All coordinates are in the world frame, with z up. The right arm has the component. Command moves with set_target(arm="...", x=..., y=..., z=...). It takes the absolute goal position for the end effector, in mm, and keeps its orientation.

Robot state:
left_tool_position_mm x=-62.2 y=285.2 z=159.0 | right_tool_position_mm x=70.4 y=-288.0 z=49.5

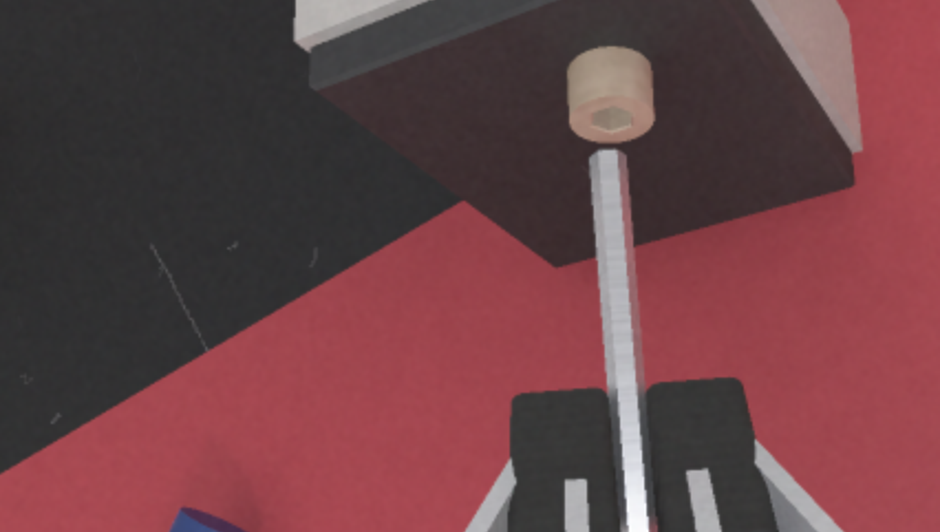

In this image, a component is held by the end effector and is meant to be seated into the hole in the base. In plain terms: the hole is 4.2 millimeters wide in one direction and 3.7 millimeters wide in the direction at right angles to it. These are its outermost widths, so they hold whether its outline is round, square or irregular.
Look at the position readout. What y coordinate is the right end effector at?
-288.0
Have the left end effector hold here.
set_target(arm="left", x=-62.2, y=285.2, z=159.0)
